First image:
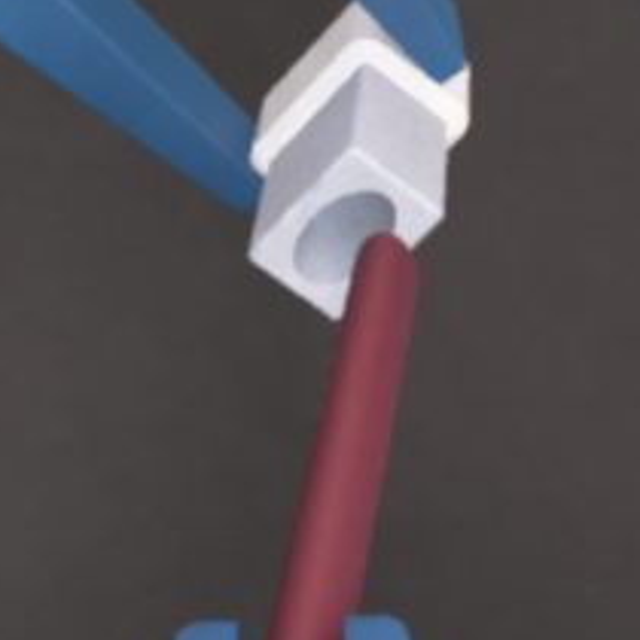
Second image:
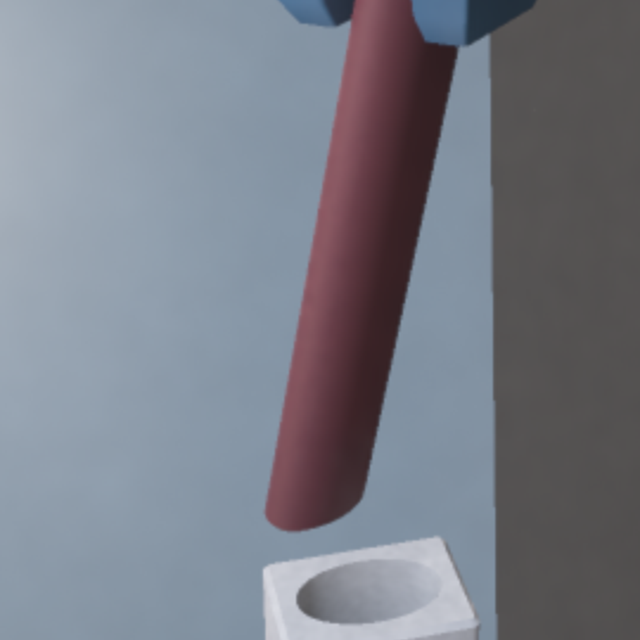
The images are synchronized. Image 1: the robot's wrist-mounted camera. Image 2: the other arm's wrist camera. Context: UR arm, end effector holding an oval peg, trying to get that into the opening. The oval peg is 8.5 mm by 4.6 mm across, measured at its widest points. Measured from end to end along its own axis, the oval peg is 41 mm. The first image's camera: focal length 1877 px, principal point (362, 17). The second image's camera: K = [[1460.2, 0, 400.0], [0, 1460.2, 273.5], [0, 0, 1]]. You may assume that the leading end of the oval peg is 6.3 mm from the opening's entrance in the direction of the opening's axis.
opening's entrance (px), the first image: (344, 238)
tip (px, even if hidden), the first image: (386, 273)
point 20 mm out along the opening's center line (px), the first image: (320, 408)
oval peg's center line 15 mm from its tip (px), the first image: (352, 435)
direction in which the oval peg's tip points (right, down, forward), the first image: [0.15, -0.57, 0.81]
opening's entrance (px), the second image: (369, 590)
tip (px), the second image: (314, 504)
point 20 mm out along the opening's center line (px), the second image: (371, 332)
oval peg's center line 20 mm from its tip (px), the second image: (370, 220)
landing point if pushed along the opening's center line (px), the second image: (316, 579)
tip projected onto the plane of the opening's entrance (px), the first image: (391, 225)

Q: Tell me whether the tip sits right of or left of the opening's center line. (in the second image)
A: left

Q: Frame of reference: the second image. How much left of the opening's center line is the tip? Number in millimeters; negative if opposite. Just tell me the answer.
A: 3

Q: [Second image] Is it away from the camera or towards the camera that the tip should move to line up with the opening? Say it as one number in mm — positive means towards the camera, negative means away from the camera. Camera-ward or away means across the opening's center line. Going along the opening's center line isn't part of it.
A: 1

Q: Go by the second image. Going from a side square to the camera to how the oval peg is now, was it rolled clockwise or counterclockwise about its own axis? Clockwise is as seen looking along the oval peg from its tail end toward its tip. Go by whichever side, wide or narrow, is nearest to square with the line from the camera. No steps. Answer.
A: clockwise

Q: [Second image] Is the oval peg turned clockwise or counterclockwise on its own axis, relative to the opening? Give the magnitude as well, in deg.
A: 38.9 deg counterclockwise

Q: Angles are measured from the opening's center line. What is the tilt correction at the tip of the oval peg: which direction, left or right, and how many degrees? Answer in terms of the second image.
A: Right, 9.9°

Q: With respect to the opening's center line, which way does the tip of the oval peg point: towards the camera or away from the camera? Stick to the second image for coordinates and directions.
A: towards

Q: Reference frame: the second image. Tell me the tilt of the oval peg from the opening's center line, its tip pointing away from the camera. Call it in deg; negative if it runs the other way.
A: -4.3

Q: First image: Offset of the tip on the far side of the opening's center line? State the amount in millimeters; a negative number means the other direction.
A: -2
